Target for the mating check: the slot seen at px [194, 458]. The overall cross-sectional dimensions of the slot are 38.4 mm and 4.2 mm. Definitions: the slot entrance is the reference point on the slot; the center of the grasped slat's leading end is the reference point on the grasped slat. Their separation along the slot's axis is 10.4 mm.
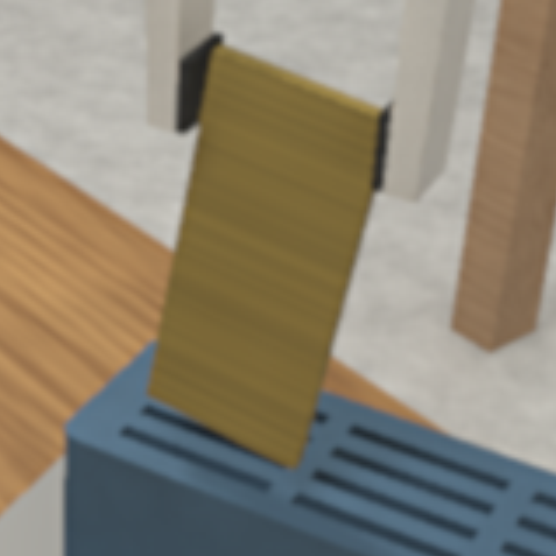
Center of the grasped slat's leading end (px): (222, 428)
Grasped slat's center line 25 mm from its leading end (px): (242, 342)
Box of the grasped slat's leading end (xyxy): [145, 387, 301, 471]
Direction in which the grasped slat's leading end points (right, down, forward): [-0.11, 0.81, 0.58]
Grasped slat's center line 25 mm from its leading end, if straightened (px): (229, 335)
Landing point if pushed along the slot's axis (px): (219, 465)
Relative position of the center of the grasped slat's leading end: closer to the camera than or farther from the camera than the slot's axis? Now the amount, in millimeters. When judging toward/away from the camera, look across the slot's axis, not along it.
1.8 mm closer
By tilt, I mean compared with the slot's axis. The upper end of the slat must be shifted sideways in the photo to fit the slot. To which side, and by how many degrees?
Left, 7°
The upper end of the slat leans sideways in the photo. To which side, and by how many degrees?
Right, 7°
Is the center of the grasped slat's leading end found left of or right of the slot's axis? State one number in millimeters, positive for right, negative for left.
5.7
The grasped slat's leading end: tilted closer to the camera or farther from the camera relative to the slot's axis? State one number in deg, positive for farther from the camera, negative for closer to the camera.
4
